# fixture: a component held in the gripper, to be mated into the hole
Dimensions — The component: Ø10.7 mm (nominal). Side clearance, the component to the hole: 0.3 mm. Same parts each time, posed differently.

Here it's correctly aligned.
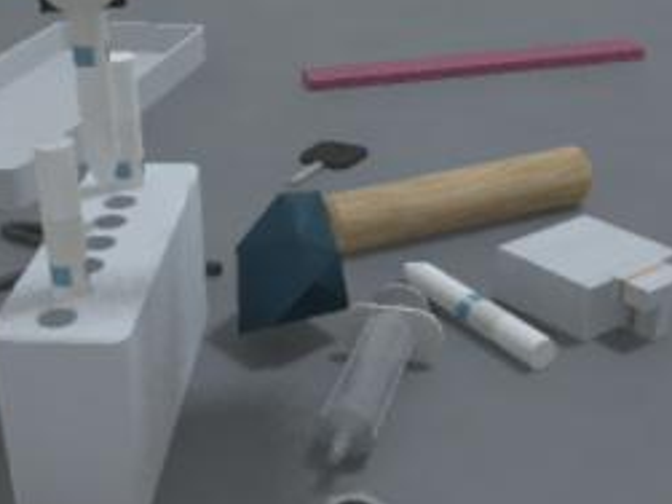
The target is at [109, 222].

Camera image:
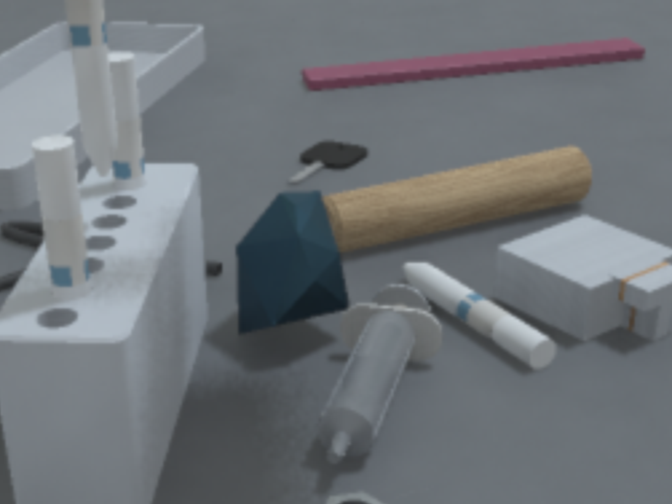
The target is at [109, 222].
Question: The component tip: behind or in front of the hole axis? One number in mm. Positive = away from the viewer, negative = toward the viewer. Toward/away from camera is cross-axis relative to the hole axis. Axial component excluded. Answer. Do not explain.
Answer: -0.1

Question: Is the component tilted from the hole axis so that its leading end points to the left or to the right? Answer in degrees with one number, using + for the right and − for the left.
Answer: 0

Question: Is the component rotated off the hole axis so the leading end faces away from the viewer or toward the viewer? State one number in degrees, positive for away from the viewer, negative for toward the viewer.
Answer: -9

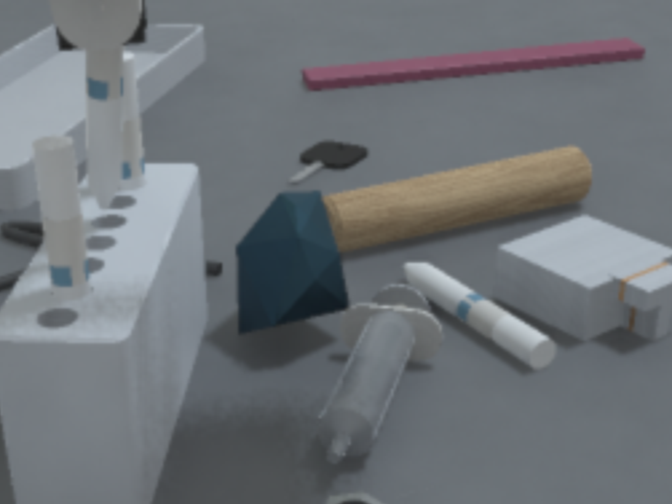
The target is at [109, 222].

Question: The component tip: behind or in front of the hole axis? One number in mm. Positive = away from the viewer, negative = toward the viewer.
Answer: 2.0

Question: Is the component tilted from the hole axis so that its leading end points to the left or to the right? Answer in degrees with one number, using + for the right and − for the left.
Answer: -6

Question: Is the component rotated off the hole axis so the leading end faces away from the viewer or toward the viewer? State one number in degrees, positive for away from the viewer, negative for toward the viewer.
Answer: 9

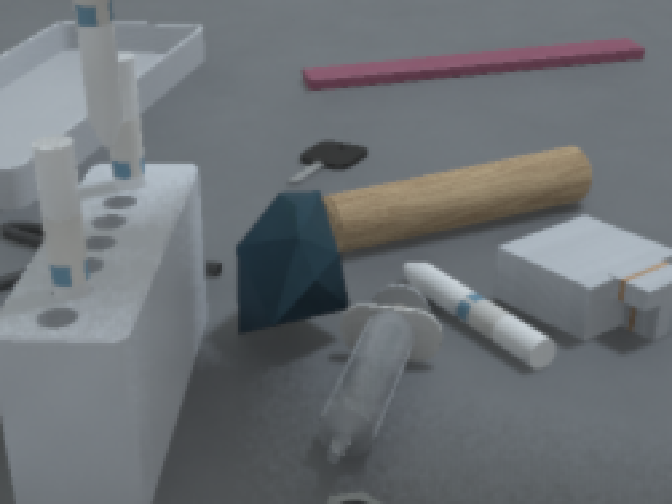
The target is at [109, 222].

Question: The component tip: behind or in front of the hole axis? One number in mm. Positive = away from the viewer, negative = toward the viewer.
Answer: 1.3

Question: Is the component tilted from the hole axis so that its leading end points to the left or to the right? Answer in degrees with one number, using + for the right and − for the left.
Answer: 1

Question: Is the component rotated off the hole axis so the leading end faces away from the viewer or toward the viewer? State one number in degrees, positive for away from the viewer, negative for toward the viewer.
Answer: 5

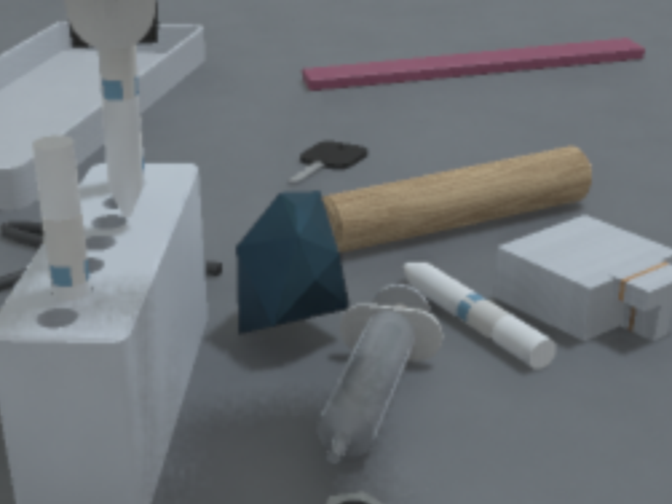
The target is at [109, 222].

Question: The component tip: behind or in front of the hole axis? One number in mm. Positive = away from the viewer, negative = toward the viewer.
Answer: -3.0

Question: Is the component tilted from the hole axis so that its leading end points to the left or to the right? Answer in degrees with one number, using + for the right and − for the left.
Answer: -2

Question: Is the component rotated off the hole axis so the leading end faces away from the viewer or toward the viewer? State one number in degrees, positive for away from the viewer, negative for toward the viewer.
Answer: 4

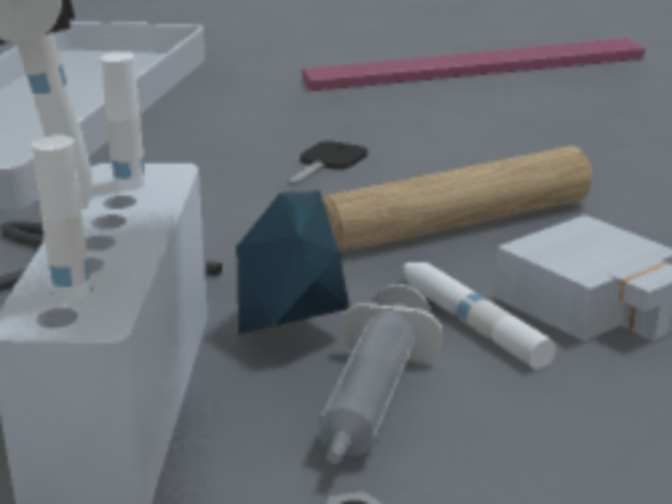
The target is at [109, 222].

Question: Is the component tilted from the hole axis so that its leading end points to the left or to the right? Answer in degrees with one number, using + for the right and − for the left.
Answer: 9
